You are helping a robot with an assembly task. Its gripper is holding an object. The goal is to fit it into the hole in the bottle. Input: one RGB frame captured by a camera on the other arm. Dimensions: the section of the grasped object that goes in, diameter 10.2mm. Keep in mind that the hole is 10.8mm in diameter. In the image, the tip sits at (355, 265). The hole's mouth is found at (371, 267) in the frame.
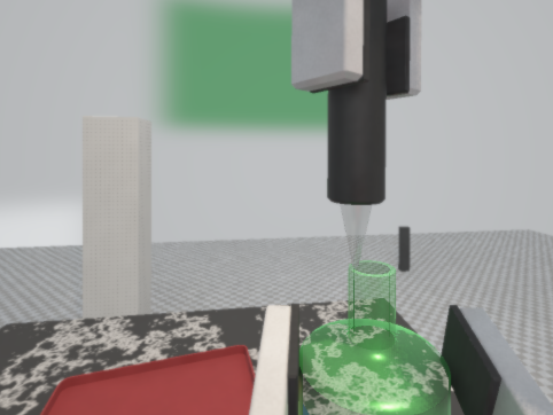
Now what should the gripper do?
Move the object 4.9 mm to the right and 1.0 mm toward the viewer. Then slide it straight in.
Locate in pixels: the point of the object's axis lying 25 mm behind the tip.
(355, 184)
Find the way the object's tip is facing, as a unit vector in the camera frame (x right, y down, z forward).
[-0.01, 1.00, 0.01]
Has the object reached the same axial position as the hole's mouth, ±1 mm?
Yes
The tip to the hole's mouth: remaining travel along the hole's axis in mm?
0.1 mm
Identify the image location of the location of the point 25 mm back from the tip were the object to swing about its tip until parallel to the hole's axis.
(355, 184)
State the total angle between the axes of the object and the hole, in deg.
0
